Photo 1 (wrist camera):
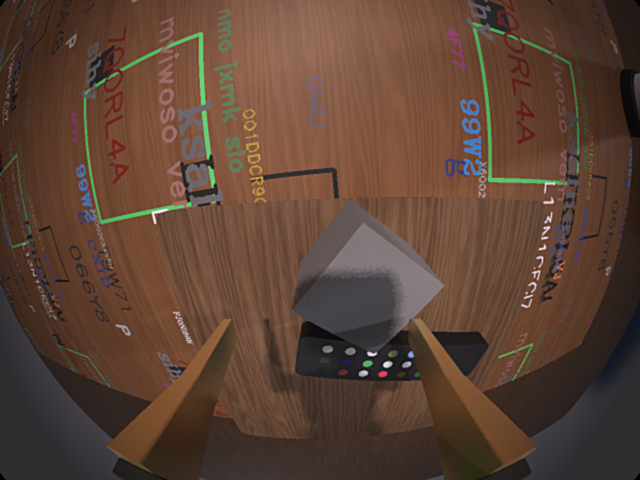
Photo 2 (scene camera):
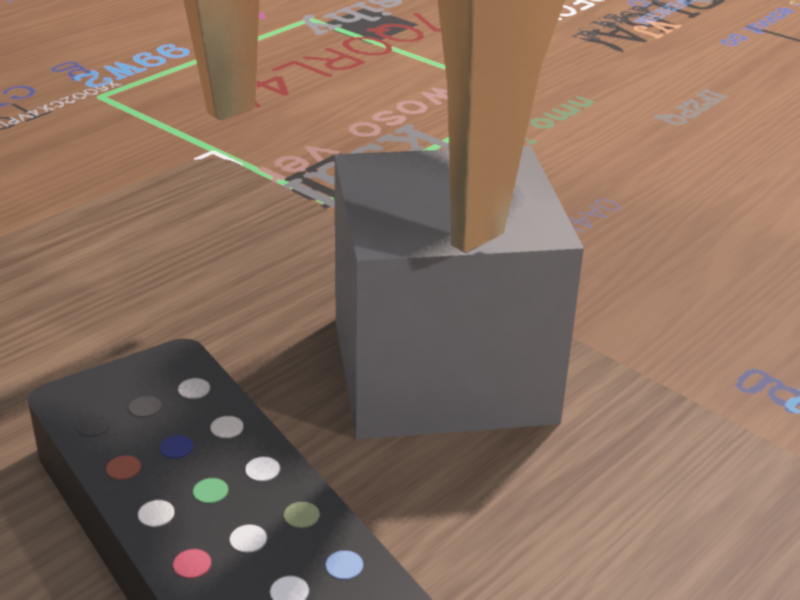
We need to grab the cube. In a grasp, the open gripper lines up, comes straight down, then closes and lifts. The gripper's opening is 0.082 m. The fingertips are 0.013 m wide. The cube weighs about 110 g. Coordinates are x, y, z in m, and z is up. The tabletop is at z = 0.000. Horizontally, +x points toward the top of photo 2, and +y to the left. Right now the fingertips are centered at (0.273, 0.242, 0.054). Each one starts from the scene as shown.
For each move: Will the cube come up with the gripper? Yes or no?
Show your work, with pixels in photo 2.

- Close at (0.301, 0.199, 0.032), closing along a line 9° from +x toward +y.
Open fingertips: (475, 131) and (546, 283)
Their height above the table: 0.032 m
Way in: a finger hits the cube at (532, 219).
Answer: No

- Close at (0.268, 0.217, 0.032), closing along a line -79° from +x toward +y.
Open fingertips: (277, 277) and (606, 249)
Their height above the table: 0.032 m
Way in: clear.
The fingers overlap it by 0.018 m from their tips.
Width at the pads: 0.050 m
Once gripped, the pads press on it head-on.
Weight: about 110 g
Center of mass: (446, 287), 0.001 m horizontally from the middle of where it's gripped
The pads can hold that.
Answer: Yes

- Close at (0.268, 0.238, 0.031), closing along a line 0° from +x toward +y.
Open fingertips: (360, 185) and (352, 369)
Their height above the table: 0.031 m
Way in: clear.
The fingers overlap it by 0.019 m from their tips.
Width at the pads: 0.050 m
Once gripped, the pads press on it head-on.
Weight: about 110 g
Center of mass: (446, 287), 0.023 m horizontally from the middle of where it's gripped
The pads can hold that.
Answer: Yes

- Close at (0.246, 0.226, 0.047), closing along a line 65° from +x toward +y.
Open fingertips: (249, 214) and (589, 305)
Their height above the table: 0.047 m
Way in: clear.
The fingers overlap it by 0.003 m from their tips.
They meet a corner or a slope.
That's too steep for friction to hold.
Answer: No

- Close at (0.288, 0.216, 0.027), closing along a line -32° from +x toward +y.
Open fingertips: (357, 313) and (516, 176)
Their height above the table: 0.027 m
Way in: a finger hits the cube at (351, 237).
Answer: No

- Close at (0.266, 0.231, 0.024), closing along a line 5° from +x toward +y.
Open fingertips: (375, 210) and (400, 398)
Their height above the table: 0.024 m
Way in: clear.
The fingers overlap it by 0.026 m from their tips.
Width at the pads: 0.050 m
Once gripped, the pads press on it head-on.
Weight: about 110 g
Center of mass: (446, 287), 0.015 m horizontally from the middle of where it's gripped
The pads can hold that.
Answer: Yes

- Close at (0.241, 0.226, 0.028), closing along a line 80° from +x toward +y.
Open fingertips: (231, 318) and (589, 363)
Their height above the table: 0.028 m
Way in: clear.
The fingers overlap it by 0.022 m from their tips.
They meet a corner or a slope.
That's too steep for friction to hold.
Answer: No

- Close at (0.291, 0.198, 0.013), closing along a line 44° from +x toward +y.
Open fingertips: (403, 220) and (634, 345)
Their height above the table: 0.013 m
Way in: clear.
The fingers overlap it by 0.037 m from their tips.
They meet a corner or a slope.
That's too steep for friction to hold.
Answer: No
